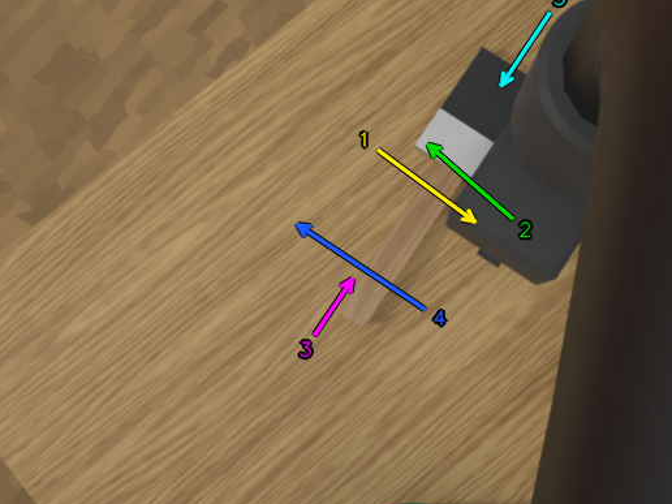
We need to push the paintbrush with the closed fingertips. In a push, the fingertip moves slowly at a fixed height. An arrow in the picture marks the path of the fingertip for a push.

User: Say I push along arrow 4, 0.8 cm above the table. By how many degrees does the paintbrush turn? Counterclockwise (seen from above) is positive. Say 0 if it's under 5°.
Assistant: -33

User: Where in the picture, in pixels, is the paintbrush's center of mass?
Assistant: (452, 167)

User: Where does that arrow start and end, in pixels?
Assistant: From (423, 308) to (298, 225)
